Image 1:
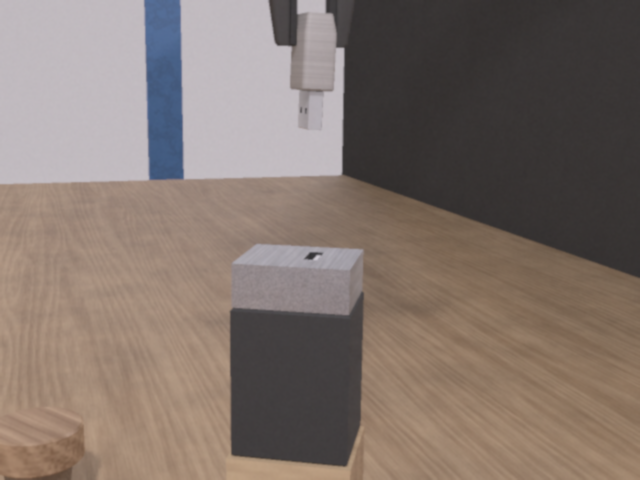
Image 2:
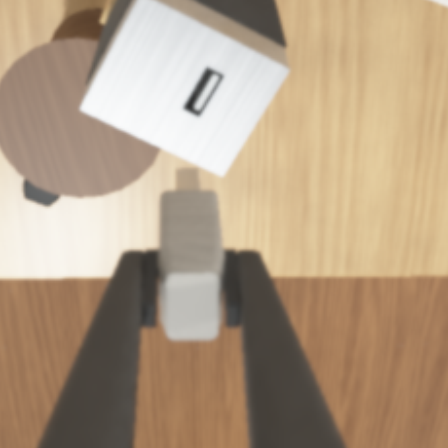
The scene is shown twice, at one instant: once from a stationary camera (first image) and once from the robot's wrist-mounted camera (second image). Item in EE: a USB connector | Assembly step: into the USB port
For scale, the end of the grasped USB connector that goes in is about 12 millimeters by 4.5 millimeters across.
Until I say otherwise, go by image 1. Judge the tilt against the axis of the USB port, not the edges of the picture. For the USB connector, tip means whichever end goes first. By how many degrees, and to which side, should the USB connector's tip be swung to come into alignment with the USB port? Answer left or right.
2 degrees, right
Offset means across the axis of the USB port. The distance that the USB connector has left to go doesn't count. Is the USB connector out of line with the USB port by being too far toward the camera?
Yes
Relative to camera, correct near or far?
Far
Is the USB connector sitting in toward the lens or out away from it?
in
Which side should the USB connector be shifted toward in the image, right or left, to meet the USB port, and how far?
Right, 1.9 mm
